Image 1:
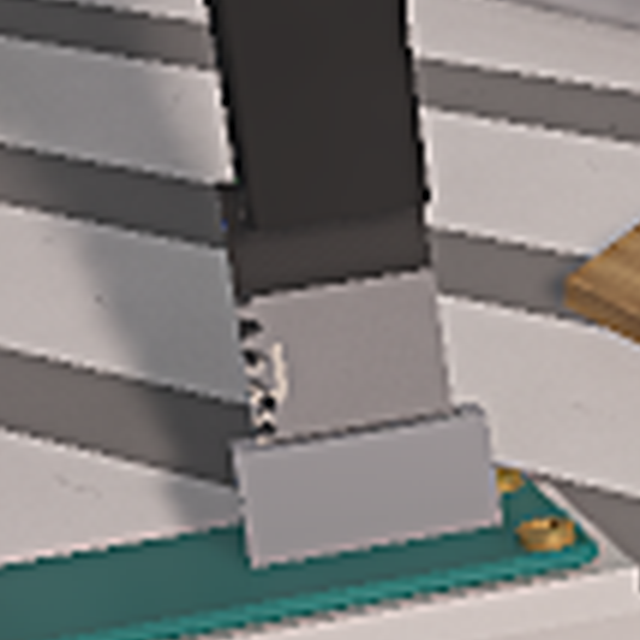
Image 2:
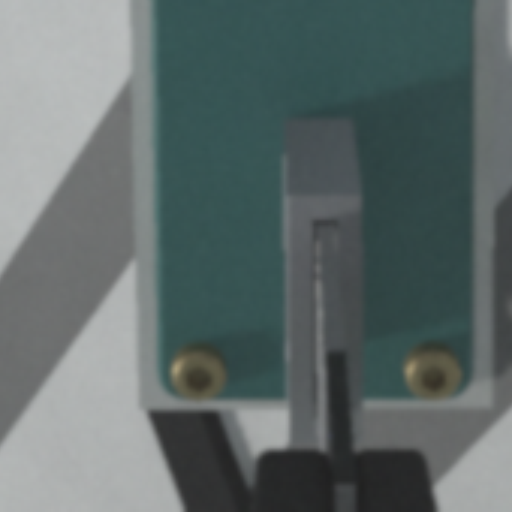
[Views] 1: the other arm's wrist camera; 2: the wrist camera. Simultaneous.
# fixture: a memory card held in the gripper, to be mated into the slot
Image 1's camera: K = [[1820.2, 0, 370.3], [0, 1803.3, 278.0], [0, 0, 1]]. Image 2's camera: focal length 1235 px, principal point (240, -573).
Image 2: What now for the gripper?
It's lined up and straight, so slide it straight in.
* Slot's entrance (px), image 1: (357, 427)
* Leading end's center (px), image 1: (355, 426)
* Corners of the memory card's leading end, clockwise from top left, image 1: (257, 441), (451, 408), (454, 411), (258, 444)
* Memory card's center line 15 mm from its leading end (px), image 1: (337, 305)
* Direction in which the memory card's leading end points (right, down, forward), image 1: [0.15, 0.98, 0.11]
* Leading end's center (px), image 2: (325, 320)
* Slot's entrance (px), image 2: (325, 320)
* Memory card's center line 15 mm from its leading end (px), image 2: (334, 436)
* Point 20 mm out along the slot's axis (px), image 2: (336, 482)
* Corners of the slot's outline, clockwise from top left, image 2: (312, 220), (336, 220), (338, 418), (314, 419)
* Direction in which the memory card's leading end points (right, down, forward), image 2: [0.01, -0.08, 1.00]
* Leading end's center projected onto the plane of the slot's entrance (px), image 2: (325, 318)
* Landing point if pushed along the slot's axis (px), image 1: (355, 427)
